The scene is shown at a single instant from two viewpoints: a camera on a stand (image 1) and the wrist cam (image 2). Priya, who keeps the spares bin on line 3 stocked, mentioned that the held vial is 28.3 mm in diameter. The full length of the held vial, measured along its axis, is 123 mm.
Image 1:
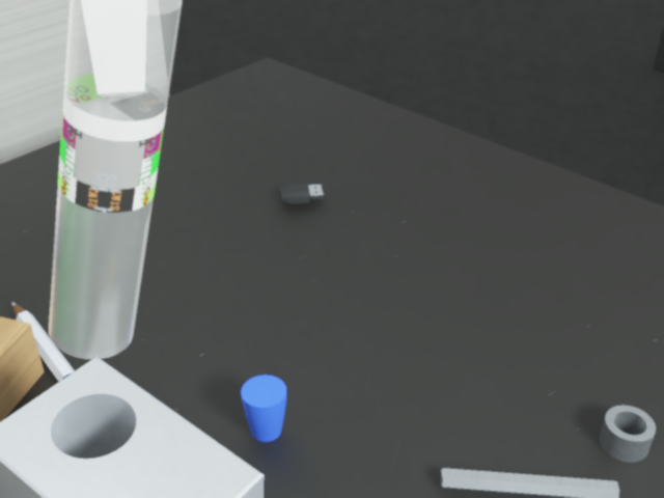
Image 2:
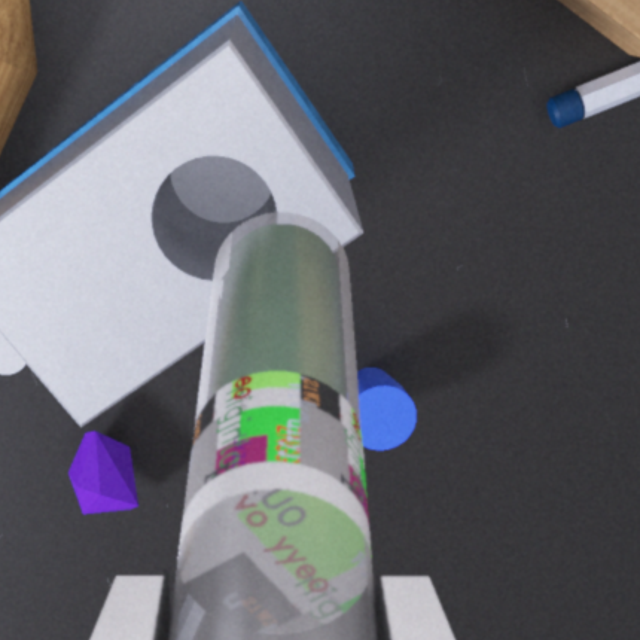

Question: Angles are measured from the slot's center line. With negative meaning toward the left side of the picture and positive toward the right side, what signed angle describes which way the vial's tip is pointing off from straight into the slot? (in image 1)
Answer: -11°

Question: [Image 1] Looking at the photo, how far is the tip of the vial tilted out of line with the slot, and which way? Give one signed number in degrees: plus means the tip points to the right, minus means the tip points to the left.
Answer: -11°

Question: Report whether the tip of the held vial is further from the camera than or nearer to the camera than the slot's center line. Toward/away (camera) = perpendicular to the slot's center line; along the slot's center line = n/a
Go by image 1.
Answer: Further

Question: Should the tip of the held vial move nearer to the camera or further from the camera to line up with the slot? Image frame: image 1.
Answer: Nearer

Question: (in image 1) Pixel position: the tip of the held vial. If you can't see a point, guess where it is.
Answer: [91, 332]

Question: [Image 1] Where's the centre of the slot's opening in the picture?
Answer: [94, 425]

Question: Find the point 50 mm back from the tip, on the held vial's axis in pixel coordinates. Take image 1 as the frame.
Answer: [103, 215]

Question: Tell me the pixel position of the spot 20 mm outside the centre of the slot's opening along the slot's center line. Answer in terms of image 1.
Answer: [87, 386]

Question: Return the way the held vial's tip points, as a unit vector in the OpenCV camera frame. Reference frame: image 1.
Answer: [-0.24, 0.79, 0.57]

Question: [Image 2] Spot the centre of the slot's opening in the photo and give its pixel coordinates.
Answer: [214, 219]

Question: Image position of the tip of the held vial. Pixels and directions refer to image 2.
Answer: [281, 272]

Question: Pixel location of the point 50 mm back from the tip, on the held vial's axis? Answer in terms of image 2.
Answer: [278, 405]

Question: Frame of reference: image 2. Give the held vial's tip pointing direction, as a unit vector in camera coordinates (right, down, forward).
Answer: [0.04, -0.59, 0.80]

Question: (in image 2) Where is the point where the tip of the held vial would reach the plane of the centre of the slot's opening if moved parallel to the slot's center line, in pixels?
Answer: [280, 234]

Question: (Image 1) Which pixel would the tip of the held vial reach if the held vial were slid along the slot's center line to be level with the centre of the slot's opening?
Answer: [101, 391]
